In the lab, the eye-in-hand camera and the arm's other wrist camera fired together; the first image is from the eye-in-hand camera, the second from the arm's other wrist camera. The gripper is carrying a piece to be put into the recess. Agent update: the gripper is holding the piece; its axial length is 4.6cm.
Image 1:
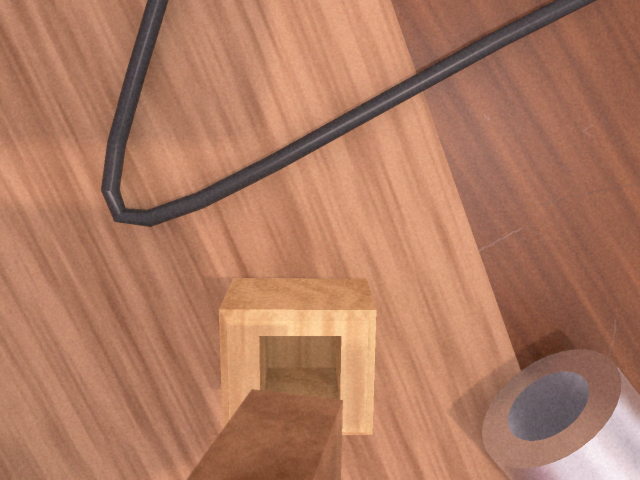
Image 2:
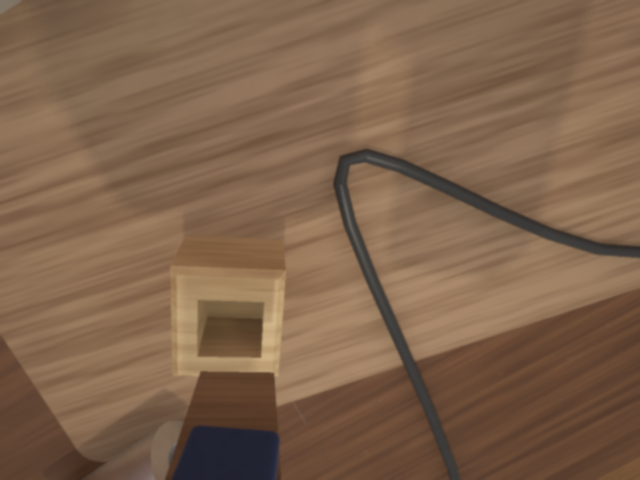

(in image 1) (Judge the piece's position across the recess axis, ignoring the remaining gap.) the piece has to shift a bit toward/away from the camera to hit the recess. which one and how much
away, 3 mm
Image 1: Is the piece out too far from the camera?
No
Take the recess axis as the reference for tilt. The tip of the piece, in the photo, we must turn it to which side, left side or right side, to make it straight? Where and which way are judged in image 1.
left
